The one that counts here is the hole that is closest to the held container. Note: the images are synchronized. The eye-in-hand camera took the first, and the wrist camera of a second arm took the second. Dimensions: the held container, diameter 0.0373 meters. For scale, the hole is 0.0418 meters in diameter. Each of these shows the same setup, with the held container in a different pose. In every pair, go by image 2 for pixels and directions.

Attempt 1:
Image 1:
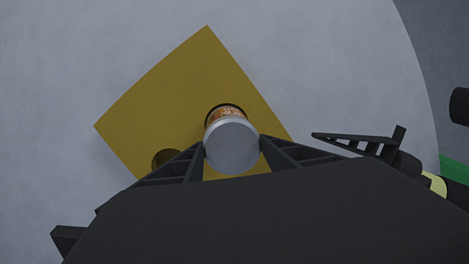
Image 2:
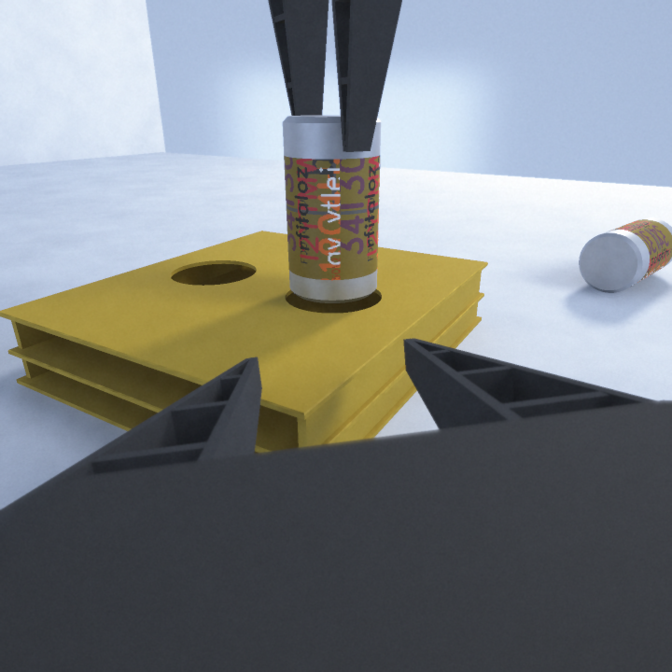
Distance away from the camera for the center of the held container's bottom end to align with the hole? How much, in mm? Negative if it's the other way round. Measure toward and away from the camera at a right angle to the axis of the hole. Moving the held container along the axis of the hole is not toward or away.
0.0
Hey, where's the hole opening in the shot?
(333,295)
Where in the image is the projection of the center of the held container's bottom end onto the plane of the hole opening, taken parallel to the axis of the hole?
(333,295)
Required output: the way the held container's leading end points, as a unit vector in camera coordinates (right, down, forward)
[0.00, 0.91, 0.40]

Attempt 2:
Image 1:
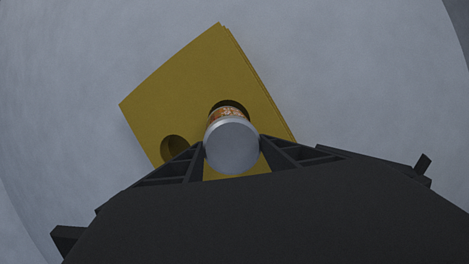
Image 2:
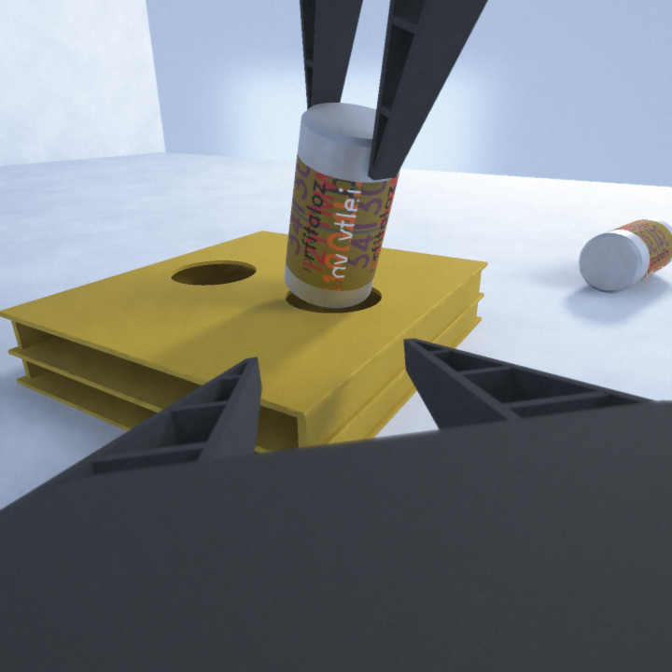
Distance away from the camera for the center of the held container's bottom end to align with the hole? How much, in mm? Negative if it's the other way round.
1.2
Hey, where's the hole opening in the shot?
(333,295)
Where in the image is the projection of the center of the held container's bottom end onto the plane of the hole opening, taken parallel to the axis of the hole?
(327,296)
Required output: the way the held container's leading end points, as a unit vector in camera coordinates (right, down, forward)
[-0.16, 0.75, 0.64]

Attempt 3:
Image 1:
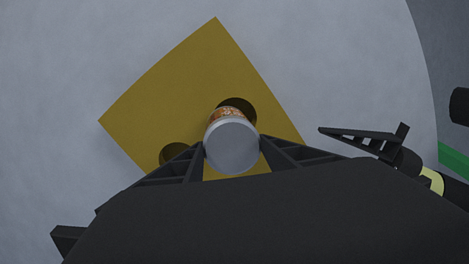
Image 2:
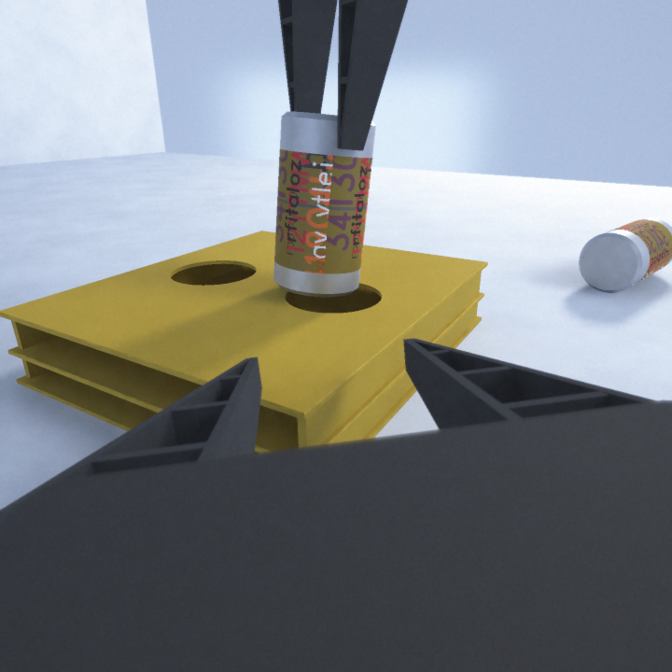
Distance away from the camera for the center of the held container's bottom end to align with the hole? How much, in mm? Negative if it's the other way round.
-5.4
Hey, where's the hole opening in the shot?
(333,295)
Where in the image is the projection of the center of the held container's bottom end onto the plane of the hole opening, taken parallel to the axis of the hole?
(316,291)
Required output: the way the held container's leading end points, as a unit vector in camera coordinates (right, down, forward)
[-0.09, 0.93, 0.36]

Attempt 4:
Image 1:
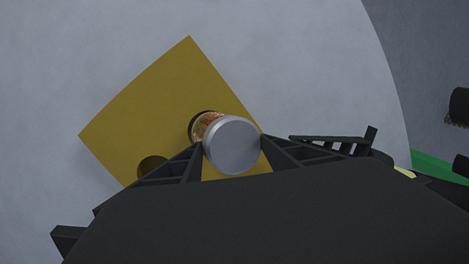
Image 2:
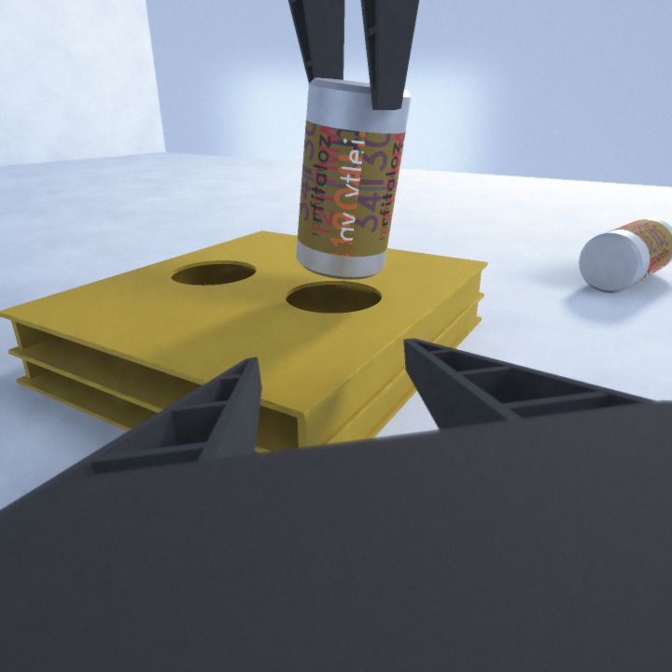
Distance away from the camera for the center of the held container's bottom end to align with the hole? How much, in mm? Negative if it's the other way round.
-0.1
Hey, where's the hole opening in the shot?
(333,295)
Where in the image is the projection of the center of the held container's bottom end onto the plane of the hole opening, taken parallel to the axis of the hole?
(339,295)
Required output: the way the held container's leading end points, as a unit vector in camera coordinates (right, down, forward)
[-0.11, 0.88, 0.47]

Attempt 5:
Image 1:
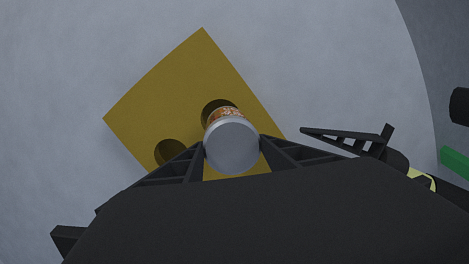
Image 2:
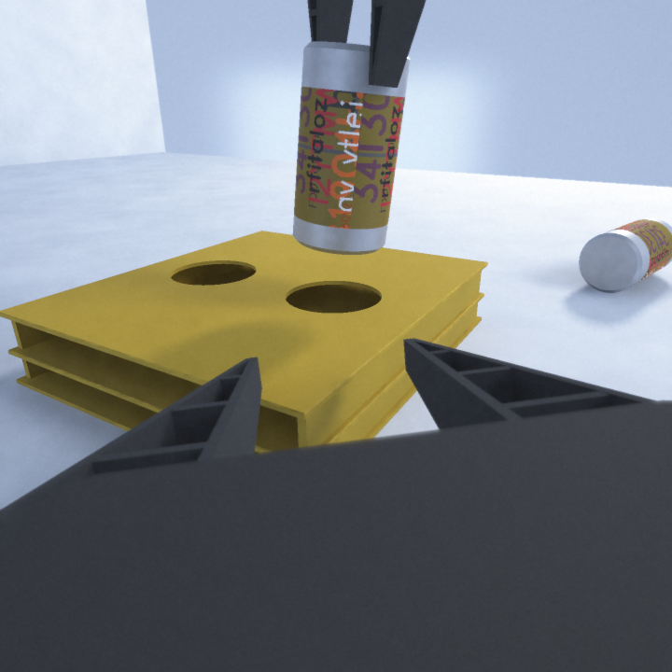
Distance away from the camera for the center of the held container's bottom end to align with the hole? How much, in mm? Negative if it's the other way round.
6.0
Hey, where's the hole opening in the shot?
(333,295)
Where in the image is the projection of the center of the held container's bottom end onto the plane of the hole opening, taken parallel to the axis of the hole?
(339,300)
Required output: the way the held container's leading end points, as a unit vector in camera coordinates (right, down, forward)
[-0.10, 0.90, 0.42]
